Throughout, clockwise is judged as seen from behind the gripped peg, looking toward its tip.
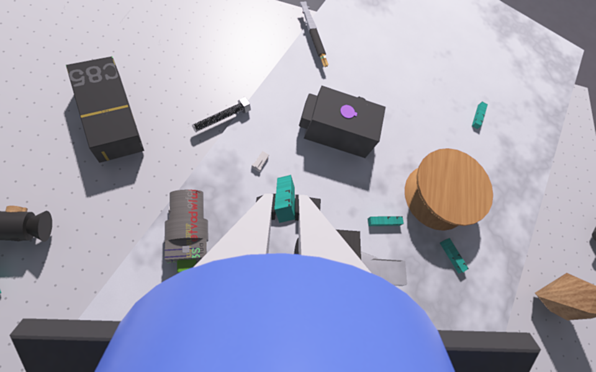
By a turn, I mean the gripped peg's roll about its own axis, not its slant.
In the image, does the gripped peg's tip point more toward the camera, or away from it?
Away
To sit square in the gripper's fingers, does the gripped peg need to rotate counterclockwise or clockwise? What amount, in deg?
Clockwise, 17 degrees
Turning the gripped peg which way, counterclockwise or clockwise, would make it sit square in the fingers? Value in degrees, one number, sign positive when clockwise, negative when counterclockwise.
17
